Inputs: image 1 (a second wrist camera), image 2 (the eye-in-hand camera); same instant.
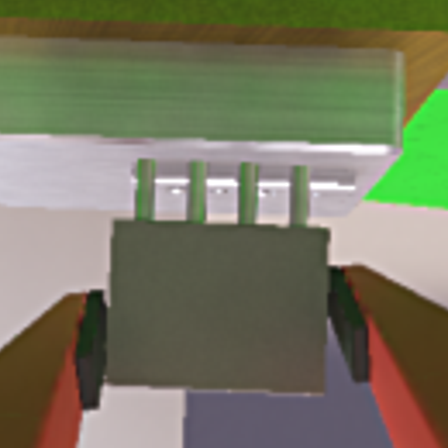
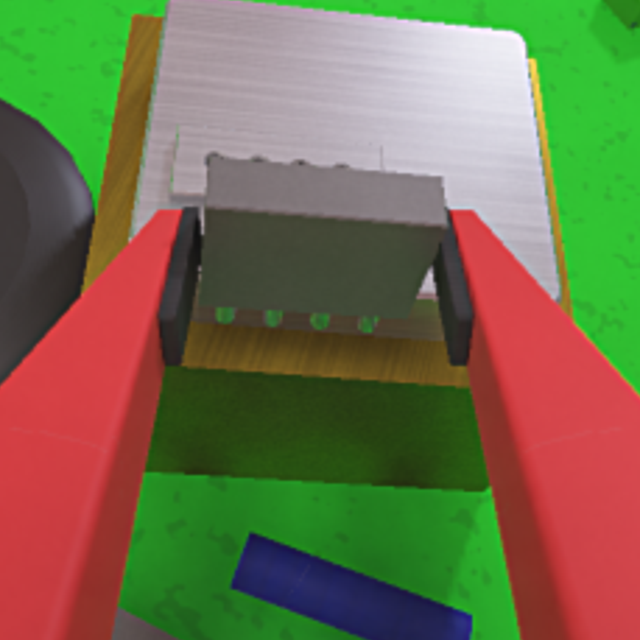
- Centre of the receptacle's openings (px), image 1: [241, 192]
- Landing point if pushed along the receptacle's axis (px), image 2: [295, 323]
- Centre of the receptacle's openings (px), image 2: [280, 167]
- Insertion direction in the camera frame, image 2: [-0.13, 0.51, 0.85]

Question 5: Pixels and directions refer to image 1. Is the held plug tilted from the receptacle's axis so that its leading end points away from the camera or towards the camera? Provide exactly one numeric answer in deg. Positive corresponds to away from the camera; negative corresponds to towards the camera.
-3

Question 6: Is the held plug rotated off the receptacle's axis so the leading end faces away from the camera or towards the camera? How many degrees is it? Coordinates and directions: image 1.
Towards, 3 deg

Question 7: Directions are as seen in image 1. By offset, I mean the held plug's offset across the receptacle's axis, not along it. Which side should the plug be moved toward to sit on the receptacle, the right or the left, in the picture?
right

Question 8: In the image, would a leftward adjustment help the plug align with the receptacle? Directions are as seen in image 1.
No
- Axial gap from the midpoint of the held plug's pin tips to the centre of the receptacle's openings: 1.4 mm
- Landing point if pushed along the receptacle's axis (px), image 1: [224, 154]

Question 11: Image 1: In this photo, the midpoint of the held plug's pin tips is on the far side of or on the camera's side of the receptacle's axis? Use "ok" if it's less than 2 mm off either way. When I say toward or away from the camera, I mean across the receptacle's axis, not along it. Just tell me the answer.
Camera's side

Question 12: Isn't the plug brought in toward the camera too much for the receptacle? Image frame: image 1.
Yes
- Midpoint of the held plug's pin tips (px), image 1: [223, 163]
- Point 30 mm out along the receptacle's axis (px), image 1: [237, 353]
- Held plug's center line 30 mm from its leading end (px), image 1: [215, 356]
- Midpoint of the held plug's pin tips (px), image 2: [296, 320]
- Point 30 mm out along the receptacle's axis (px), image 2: [298, 54]
